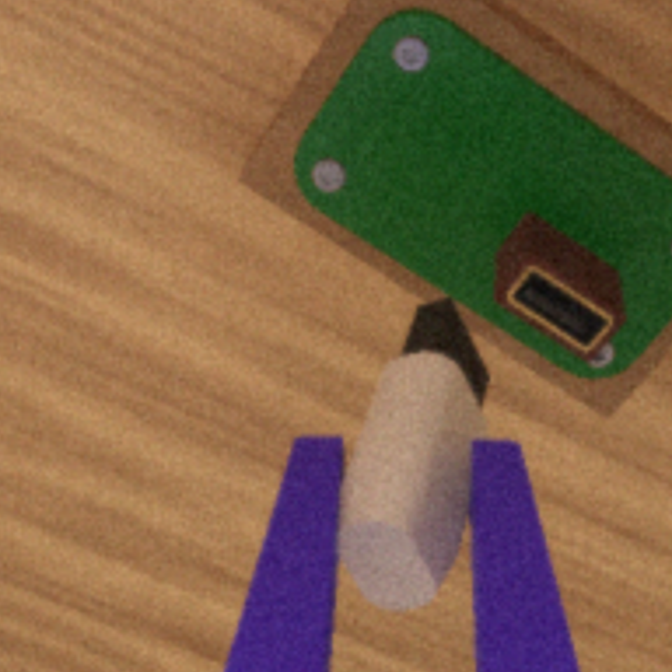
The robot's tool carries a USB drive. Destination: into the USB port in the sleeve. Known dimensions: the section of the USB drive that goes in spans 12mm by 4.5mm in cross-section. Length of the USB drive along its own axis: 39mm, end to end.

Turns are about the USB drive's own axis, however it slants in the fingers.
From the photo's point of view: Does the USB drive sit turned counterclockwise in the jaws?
Yes

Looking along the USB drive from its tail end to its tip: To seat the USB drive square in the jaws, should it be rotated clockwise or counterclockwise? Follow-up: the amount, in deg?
26 degrees clockwise

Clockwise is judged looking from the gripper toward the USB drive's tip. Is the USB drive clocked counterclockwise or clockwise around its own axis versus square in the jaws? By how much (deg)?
26 degrees counterclockwise

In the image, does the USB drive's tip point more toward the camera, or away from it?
Away

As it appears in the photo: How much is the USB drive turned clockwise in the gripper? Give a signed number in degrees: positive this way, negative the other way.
-26
